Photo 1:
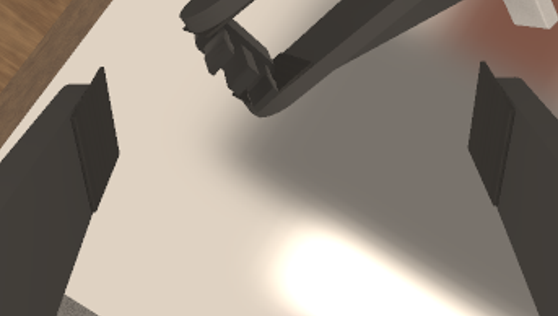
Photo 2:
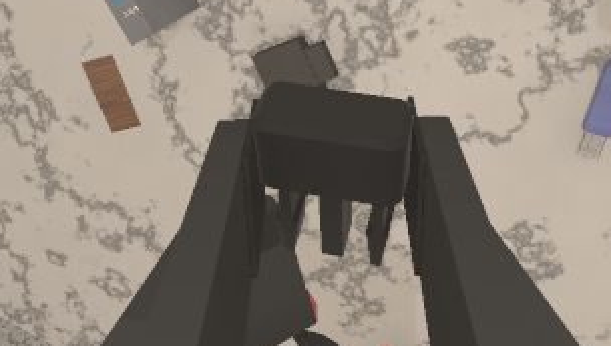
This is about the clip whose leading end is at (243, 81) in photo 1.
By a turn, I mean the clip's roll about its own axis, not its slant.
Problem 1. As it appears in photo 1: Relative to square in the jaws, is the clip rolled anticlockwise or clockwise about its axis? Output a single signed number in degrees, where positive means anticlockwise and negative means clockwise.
13
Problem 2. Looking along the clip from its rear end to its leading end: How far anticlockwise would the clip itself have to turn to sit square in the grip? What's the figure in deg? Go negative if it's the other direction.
13
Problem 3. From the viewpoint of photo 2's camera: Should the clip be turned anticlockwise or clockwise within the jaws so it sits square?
Anticlockwise
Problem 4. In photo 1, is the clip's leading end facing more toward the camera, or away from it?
Toward
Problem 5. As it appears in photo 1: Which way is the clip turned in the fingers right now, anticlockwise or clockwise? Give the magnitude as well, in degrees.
Anticlockwise, 13 deg
